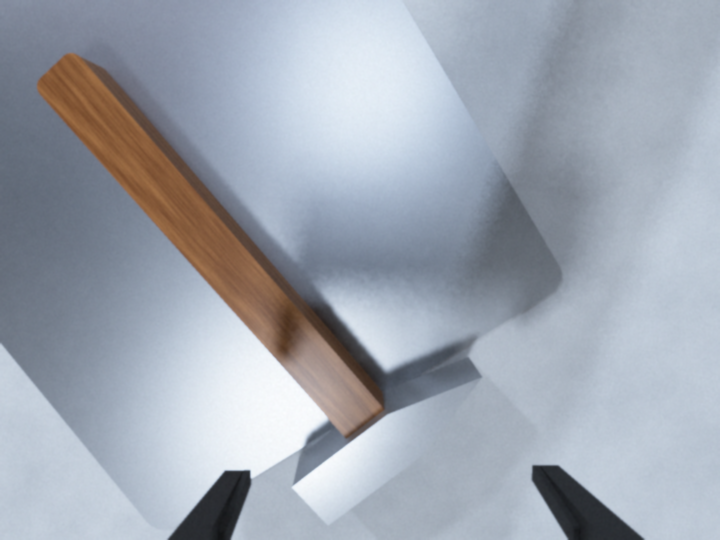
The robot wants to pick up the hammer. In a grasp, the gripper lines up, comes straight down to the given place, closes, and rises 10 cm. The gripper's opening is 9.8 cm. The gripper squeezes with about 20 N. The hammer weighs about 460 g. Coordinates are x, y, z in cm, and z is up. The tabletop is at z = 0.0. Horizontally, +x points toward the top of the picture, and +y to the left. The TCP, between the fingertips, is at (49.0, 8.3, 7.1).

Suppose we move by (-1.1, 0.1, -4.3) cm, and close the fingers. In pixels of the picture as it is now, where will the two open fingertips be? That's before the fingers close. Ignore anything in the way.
(273, 440) and (492, 436)

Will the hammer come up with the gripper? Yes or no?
No
